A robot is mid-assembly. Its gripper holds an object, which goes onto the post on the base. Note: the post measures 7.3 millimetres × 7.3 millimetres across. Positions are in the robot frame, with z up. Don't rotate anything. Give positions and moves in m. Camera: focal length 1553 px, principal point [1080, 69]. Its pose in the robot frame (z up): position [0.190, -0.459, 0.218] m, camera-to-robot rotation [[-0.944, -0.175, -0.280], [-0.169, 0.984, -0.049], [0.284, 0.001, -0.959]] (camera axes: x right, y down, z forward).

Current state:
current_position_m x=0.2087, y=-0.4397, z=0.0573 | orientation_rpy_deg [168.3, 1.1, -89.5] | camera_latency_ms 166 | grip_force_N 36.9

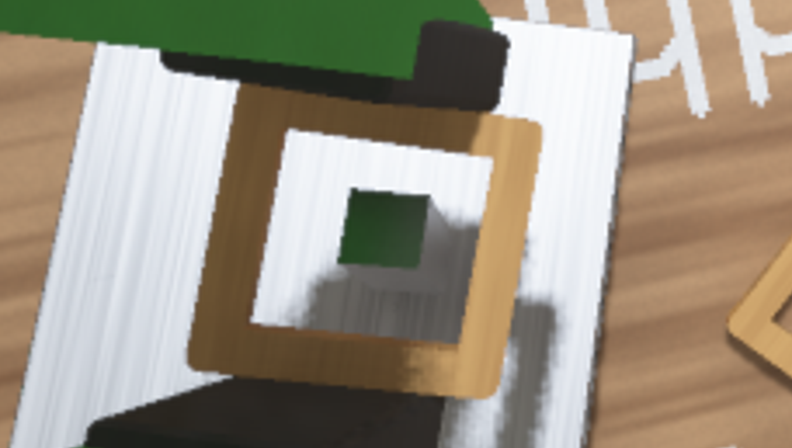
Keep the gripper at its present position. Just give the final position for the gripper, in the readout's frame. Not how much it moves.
x=0.2087, y=-0.4397, z=0.0573

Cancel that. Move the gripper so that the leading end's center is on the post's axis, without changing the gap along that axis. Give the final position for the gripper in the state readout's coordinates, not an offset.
x=0.2088, y=-0.4411, z=0.0570
